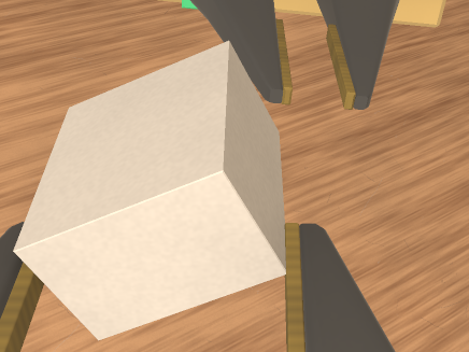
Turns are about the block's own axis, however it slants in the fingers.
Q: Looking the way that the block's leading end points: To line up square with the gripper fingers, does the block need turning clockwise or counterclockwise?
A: clockwise
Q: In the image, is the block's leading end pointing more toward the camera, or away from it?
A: away
